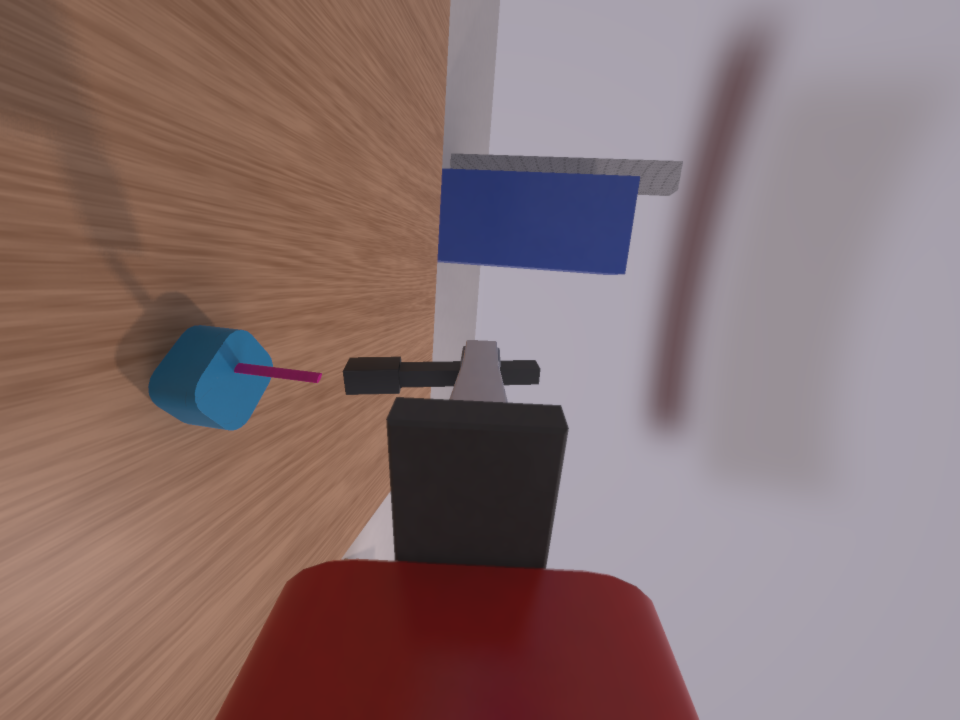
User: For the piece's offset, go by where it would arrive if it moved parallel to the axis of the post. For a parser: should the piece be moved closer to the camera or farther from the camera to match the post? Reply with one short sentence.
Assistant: It should be moved closer to the camera.
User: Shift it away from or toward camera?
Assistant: Toward
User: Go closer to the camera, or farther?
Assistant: Closer.
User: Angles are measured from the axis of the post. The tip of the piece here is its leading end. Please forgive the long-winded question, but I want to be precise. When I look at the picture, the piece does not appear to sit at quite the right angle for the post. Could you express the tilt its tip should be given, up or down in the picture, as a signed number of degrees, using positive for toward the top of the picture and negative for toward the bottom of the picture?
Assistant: +9°
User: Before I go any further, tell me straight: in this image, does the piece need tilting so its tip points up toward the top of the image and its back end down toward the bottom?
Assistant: Yes
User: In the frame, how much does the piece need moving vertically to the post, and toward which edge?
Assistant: 2 mm, toward the bottom edge
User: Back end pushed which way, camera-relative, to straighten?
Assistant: Toward the camera.
